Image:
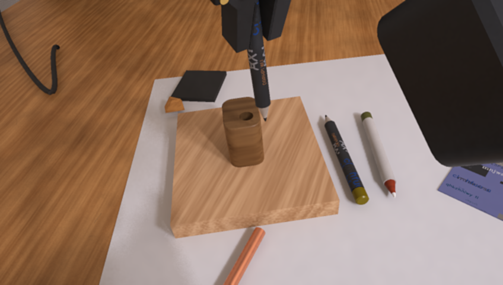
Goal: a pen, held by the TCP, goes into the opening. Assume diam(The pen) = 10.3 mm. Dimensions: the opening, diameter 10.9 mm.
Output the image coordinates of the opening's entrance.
(246, 116)

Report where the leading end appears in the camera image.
(265, 120)

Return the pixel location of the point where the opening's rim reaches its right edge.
(253, 115)

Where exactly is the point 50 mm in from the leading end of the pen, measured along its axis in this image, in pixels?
(256, 56)

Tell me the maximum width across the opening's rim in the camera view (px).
14 px

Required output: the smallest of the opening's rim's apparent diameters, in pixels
9 px

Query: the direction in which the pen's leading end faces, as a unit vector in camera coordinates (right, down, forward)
[0.13, 0.73, 0.67]

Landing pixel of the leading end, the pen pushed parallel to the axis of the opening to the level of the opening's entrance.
(266, 133)

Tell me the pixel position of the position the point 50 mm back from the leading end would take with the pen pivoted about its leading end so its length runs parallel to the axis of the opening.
(260, 55)

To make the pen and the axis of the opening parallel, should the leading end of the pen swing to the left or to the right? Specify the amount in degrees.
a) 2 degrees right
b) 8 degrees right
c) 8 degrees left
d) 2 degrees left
d

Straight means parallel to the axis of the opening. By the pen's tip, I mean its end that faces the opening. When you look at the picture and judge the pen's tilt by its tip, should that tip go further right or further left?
The tip should go further left.

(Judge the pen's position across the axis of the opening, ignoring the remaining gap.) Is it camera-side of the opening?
Yes.

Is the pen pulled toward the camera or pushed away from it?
pulled

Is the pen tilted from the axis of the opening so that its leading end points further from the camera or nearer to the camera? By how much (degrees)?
0 degrees
